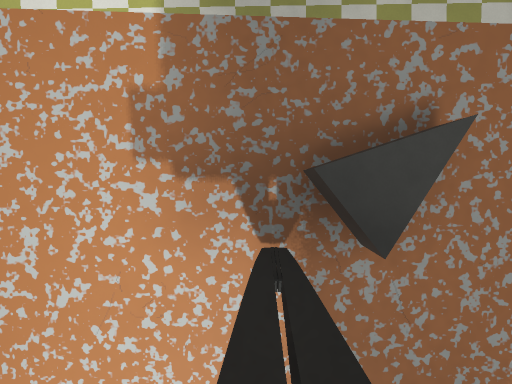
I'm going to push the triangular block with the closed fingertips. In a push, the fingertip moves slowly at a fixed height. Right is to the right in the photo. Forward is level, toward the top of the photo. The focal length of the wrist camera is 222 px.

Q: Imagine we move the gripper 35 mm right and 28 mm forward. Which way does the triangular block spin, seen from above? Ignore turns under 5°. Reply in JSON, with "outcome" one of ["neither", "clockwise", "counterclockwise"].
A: {"outcome": "neither"}

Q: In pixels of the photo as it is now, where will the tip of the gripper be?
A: (343, 196)
